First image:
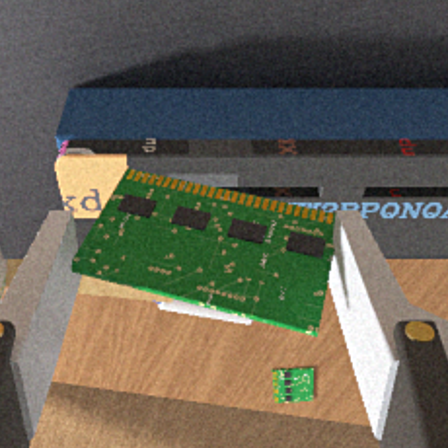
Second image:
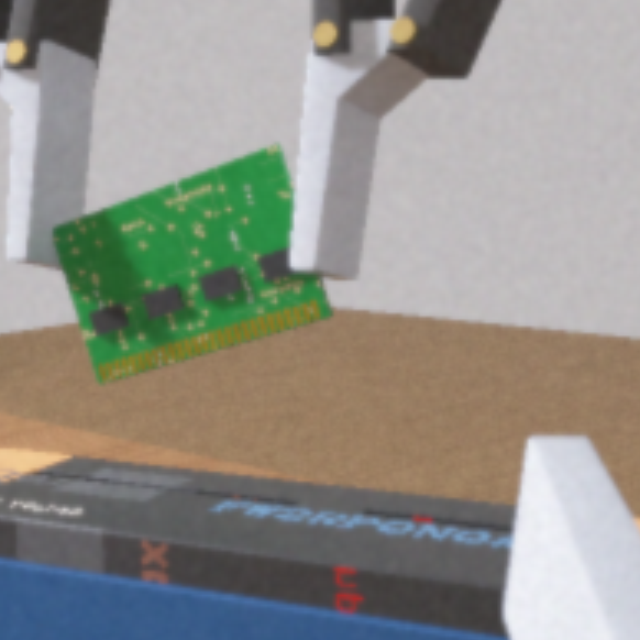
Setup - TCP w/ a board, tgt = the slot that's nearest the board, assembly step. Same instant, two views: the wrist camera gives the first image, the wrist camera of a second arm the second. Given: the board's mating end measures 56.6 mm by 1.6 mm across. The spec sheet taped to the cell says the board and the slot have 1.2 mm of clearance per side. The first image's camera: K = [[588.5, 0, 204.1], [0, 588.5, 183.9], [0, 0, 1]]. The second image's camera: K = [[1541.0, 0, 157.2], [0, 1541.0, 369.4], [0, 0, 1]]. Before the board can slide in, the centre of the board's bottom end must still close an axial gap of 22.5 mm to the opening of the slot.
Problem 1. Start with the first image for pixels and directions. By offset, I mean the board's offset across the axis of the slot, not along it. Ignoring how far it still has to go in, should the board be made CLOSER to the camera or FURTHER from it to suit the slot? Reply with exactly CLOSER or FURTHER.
FURTHER
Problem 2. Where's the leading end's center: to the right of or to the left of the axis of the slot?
right
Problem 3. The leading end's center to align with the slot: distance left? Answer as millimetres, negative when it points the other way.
1.3
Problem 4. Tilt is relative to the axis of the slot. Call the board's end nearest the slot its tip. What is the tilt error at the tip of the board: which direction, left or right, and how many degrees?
Right, 17°
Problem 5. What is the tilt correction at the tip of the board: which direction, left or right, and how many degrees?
Left, 17°
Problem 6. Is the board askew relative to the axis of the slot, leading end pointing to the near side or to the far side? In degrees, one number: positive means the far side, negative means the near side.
-1
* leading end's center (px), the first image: (230, 192)
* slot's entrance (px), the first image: (225, 193)
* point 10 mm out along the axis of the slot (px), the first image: (226, 216)
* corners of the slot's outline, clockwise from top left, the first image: (129, 188), (321, 188), (320, 197), (130, 197)
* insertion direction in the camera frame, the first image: [0.00, -0.68, 0.73]
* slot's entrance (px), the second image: (157, 485)
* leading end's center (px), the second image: (210, 352)
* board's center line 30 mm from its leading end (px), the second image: (165, 209)
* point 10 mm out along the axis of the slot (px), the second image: (155, 434)
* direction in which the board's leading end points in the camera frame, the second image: [0.30, 0.95, 0.03]
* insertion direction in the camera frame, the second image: [0.03, 0.98, 0.17]
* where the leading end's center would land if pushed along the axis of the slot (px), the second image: (213, 461)
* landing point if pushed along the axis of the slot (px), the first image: (227, 137)
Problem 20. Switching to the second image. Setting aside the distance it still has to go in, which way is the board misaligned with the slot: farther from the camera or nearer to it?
Farther
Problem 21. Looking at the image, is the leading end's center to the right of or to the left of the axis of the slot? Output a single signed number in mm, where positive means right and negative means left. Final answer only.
11.3
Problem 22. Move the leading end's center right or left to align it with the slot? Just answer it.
left
